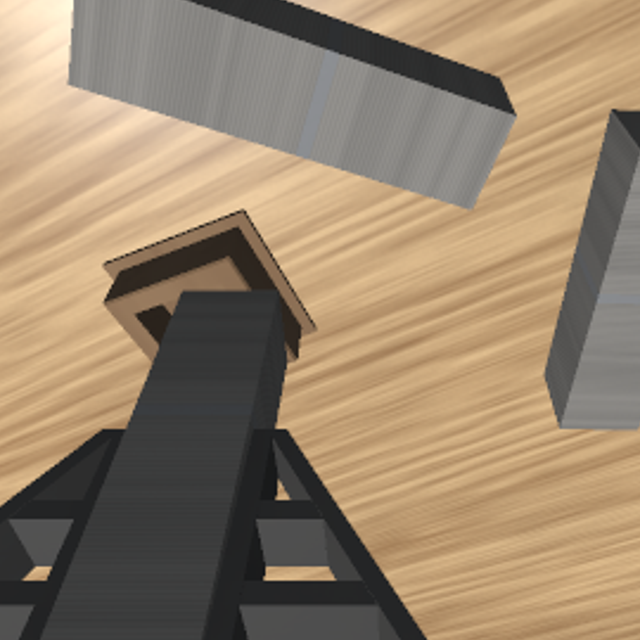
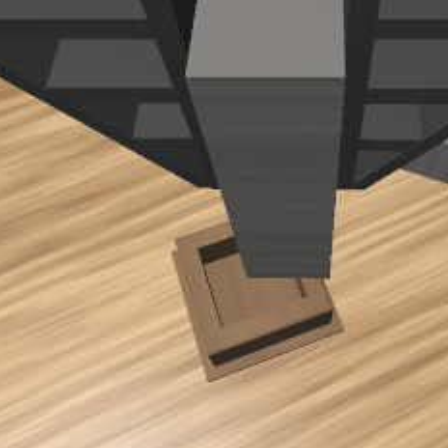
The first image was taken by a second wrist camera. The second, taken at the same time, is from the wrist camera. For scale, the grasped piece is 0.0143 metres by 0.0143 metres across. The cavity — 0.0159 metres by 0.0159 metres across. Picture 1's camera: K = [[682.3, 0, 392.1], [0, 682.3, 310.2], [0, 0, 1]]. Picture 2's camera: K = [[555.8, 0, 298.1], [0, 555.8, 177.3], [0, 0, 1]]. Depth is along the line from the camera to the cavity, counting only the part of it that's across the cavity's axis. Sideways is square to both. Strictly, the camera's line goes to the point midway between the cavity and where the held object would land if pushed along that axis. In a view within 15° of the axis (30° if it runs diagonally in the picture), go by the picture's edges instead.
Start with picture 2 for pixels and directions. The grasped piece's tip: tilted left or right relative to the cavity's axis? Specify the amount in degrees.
1° right

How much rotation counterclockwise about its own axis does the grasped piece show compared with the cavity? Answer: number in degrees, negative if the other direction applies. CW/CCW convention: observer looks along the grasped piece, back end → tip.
-22

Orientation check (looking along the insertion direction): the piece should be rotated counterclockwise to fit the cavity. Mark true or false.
True

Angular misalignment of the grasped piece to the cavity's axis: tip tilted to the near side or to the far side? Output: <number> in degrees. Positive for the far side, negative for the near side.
0

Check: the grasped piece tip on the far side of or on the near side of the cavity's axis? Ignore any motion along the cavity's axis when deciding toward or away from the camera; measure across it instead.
far side

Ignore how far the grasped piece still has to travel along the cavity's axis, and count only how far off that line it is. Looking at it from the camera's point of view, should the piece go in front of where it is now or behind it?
front
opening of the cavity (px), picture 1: [203, 334]
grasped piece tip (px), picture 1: [237, 326]
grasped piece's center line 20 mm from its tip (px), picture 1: [210, 423]
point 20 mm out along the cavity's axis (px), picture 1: [175, 424]
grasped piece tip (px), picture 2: [289, 239]
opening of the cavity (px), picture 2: [251, 272]
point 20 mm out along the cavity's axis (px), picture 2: [241, 225]
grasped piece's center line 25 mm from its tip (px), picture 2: [282, 169]
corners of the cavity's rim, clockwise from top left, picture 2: [197, 248], [277, 221], [307, 297], [221, 328]
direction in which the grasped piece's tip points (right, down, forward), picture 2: [0.02, 0.49, 0.87]
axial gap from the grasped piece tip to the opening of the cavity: 4.1 mm
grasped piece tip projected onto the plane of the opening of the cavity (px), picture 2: [289, 248]
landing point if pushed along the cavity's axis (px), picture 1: [241, 311]

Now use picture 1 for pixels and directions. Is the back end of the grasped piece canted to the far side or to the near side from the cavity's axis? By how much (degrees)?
1° to the far side
